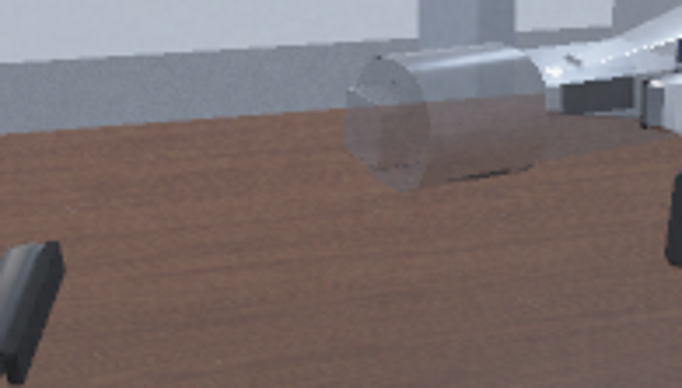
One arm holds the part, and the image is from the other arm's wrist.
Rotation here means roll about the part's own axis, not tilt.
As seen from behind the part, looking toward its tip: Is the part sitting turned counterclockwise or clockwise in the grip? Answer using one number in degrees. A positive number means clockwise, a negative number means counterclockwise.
-13
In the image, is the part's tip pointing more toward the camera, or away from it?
toward
